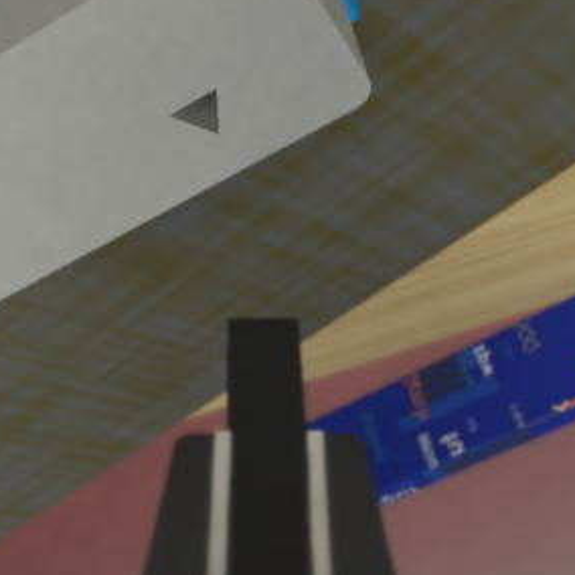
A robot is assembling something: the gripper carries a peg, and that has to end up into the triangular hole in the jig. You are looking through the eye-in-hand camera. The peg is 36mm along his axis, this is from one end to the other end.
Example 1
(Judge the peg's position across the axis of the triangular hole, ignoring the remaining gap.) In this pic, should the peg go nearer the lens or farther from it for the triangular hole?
Farther
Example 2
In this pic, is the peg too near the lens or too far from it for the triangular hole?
Too near
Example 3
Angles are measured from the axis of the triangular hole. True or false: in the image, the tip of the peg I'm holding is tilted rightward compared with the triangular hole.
True
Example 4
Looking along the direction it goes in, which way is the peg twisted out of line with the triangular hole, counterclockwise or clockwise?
It's twisted 30.8° clockwise out of line.
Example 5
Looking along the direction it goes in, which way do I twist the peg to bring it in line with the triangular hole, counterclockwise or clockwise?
Twist it 30.8° counterclockwise.
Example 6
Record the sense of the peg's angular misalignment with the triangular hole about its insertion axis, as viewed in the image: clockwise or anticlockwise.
clockwise
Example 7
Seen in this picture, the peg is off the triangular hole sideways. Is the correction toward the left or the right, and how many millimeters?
Toward the left, 3 mm
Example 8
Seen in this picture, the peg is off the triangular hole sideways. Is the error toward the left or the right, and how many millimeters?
Toward the right, 3 mm
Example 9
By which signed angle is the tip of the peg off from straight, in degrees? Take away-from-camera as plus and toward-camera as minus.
+11.6°
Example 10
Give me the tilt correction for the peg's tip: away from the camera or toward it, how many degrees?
Toward the camera, 11.6°
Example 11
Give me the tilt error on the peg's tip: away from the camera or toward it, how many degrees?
Away from the camera, 11.6°
